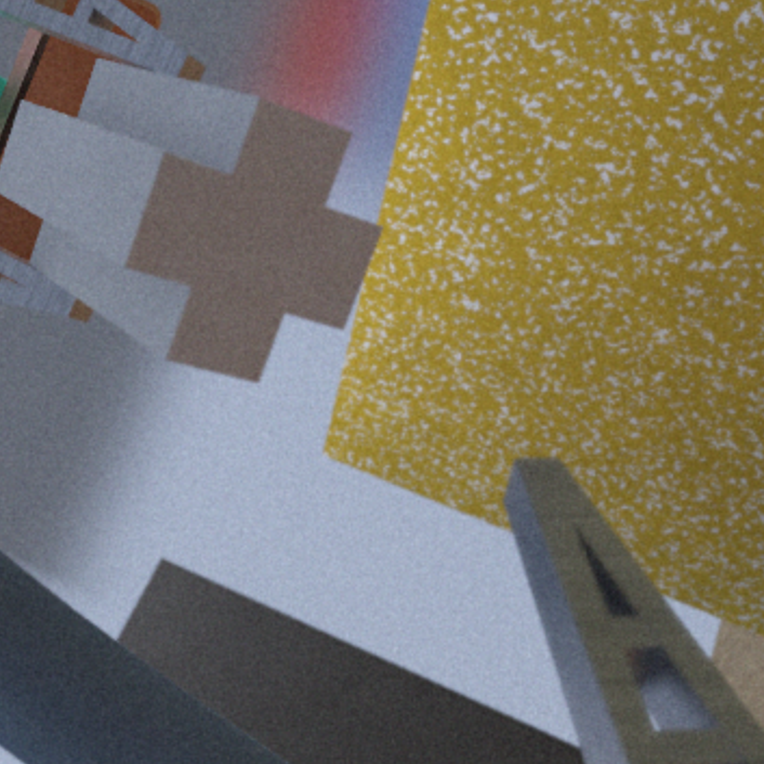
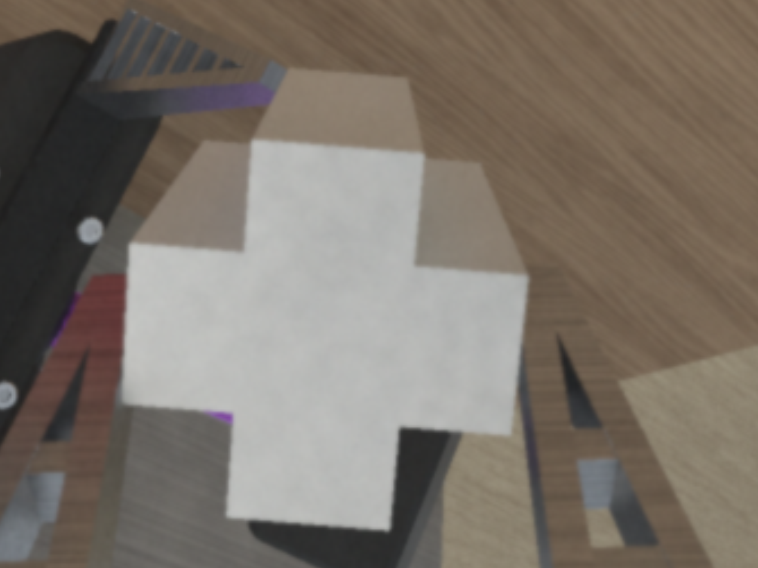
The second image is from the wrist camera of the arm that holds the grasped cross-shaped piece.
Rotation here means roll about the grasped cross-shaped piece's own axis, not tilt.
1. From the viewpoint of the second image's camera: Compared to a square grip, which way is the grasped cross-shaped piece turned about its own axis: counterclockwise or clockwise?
Clockwise
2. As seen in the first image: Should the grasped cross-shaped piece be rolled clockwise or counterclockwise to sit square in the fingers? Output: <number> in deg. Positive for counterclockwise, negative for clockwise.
-6
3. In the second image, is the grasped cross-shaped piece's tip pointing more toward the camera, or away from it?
Away
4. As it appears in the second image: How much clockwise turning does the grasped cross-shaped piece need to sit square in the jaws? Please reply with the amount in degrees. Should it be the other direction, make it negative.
-6
